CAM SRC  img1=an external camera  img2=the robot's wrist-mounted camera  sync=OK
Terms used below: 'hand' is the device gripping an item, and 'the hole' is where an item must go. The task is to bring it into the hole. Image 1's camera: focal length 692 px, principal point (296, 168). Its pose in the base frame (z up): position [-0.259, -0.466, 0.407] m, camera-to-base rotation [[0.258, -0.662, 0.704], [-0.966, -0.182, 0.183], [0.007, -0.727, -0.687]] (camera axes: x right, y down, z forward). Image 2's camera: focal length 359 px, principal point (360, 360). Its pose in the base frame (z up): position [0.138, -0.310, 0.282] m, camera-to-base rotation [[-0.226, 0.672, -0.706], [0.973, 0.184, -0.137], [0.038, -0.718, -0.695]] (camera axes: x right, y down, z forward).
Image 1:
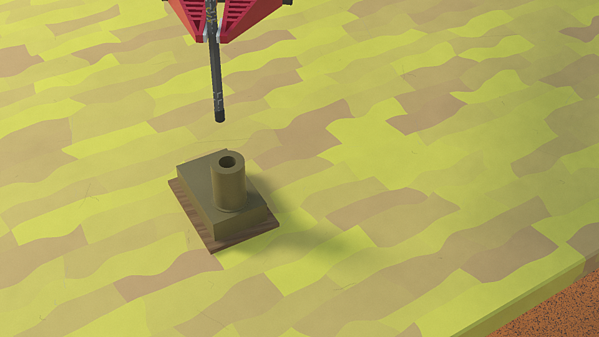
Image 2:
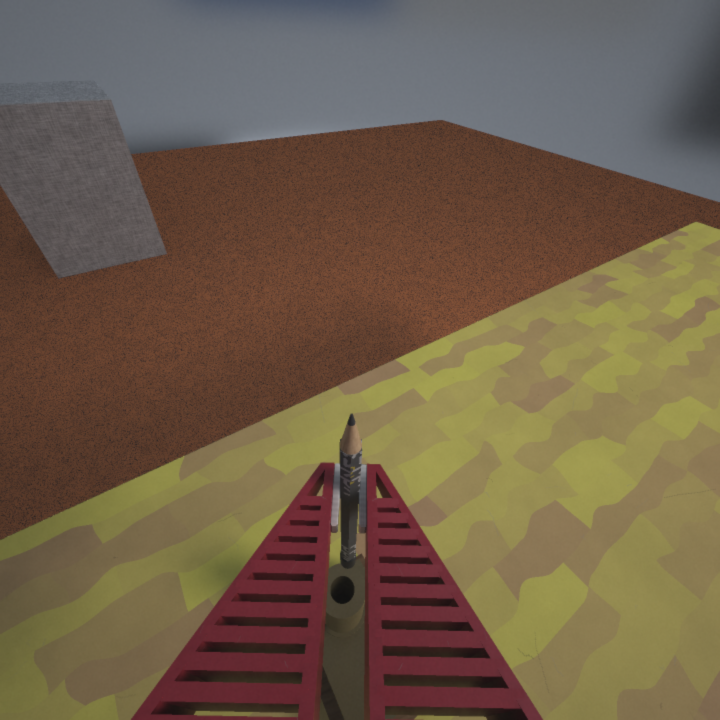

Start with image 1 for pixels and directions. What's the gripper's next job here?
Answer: Shift the item 0.0026 m to the right. Then slide it straight in.
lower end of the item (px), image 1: (220, 120)
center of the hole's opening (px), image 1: (227, 161)
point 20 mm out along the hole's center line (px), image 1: (225, 141)
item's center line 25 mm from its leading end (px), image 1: (217, 91)
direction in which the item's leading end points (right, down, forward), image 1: [-0.01, 0.73, 0.69]
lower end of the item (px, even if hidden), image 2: (347, 560)
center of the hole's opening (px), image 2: (342, 589)
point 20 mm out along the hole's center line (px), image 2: (342, 578)
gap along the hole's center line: 0.0404 m
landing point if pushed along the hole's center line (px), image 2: (346, 585)
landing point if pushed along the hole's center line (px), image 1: (224, 163)

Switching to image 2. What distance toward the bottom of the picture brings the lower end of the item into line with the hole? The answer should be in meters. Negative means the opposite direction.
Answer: 0.0017

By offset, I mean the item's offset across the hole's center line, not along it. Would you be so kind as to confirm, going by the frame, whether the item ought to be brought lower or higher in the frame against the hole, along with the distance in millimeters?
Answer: Lower, 1.7 mm

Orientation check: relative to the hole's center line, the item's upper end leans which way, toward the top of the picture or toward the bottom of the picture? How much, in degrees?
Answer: 0 deg
